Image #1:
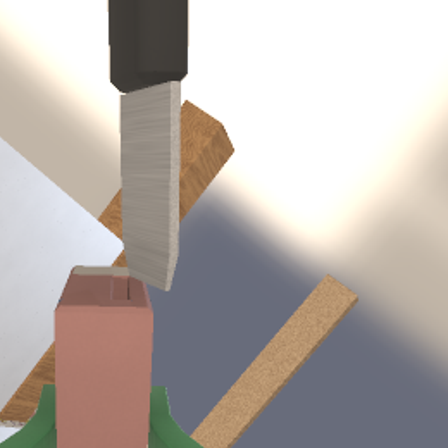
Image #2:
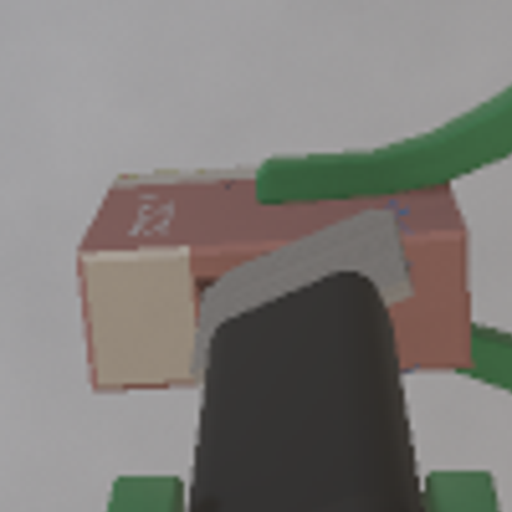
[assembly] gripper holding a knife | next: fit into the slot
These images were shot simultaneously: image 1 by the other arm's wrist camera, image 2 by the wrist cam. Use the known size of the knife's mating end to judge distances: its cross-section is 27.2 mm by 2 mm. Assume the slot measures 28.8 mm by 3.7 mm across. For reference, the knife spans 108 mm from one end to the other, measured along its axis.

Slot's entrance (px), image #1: (120,286)
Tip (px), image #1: (148,282)
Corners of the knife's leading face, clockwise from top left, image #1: (129,275), (133,275), (169,290), (165,291)
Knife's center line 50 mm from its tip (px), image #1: (147,30)
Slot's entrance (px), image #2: (304,287)
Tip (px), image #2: (299,243)
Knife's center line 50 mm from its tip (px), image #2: (301,363)
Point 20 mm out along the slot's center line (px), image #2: (304,325)
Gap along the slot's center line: 1.0 mm
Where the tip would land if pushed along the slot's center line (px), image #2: (299,241)
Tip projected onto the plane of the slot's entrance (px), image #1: (148,287)
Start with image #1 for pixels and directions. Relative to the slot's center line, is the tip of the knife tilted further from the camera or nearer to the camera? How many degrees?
0°
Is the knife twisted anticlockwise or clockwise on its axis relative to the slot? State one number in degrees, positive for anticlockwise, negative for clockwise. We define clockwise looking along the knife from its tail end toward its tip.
20
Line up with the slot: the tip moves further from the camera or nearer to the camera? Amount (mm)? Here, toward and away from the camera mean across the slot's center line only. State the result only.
Nearer, 0.5 mm
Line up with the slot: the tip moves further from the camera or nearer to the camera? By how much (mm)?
Nearer, 0.5 mm
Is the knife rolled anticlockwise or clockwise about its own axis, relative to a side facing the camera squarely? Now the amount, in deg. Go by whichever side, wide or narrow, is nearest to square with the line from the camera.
Anticlockwise, 23°
